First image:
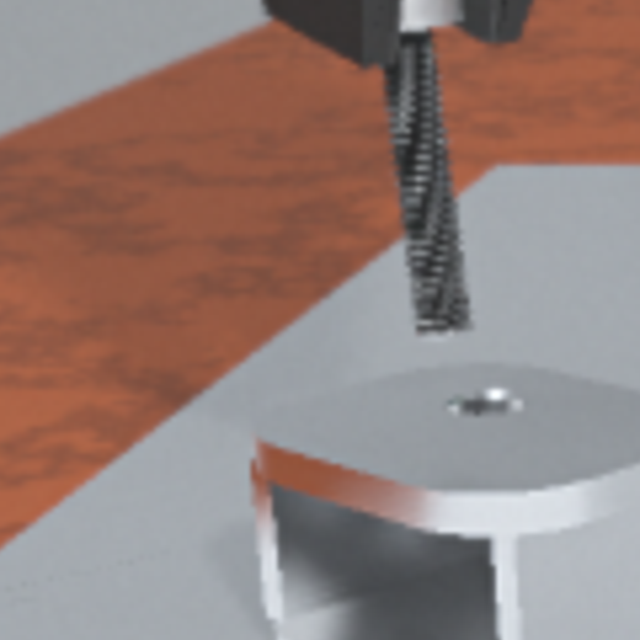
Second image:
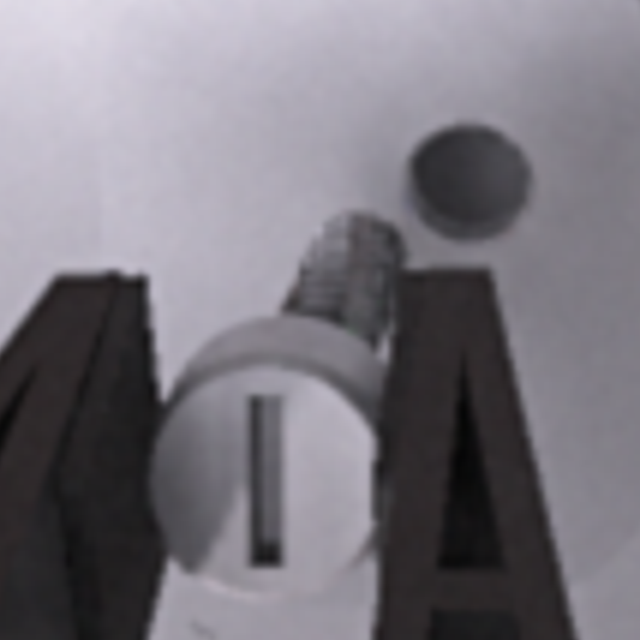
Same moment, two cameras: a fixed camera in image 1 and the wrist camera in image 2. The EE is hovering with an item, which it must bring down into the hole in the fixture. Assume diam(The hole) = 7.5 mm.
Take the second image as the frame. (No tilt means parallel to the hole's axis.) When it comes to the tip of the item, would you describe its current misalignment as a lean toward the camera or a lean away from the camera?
Away
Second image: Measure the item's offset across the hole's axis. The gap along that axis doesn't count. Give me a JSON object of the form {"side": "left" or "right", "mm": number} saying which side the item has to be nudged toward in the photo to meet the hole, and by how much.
{"side": "right", "mm": 5}
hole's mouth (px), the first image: (486, 403)
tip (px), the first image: (444, 332)
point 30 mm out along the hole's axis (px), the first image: (464, 110)
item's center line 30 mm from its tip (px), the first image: (404, 26)
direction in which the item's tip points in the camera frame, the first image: [0.08, 0.95, 0.30]
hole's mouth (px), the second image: (467, 188)
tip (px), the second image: (359, 257)
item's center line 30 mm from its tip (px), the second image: (286, 434)
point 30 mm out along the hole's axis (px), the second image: (428, 377)
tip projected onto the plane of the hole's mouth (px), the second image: (375, 208)
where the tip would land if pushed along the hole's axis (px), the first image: (451, 418)
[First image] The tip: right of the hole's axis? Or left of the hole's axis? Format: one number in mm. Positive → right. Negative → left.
-4
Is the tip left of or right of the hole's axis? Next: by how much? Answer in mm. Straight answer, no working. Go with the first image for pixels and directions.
left, 4 mm
